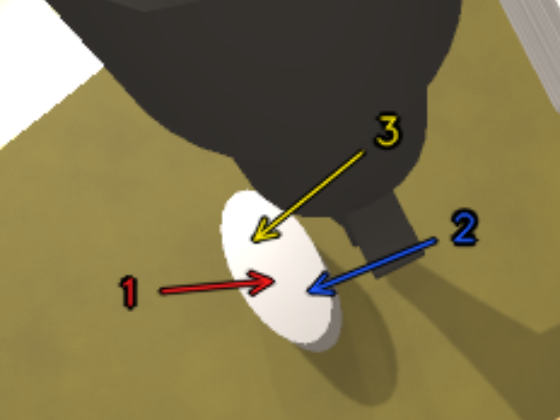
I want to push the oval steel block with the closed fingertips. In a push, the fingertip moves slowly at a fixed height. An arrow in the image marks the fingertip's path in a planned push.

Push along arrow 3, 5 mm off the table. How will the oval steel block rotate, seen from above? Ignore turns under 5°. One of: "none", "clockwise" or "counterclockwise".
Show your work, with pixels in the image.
The push goes from [362, 152] to [255, 239].
In the image, it goes mostly left.
The center of mass is at [284, 275]. Projected to the push's height, it's at [290, 281].
The push's line passes above the center of mass.
Pushing left, above the center of mass, turns it counterclockwise.
Answer: counterclockwise
